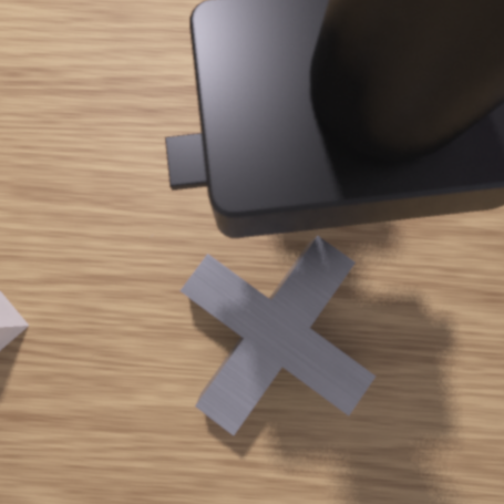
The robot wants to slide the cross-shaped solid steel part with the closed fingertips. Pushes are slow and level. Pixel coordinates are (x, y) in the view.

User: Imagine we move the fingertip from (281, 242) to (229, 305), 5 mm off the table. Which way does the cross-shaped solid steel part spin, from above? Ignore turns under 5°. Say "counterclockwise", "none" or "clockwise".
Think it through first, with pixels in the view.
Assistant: In the view, it goes mostly down.
The center of mass is at (274, 330).
The push's line passes left of the center of mass.
Pushing down, left of the center of mass, turns it counterclockwise.
Answer: counterclockwise
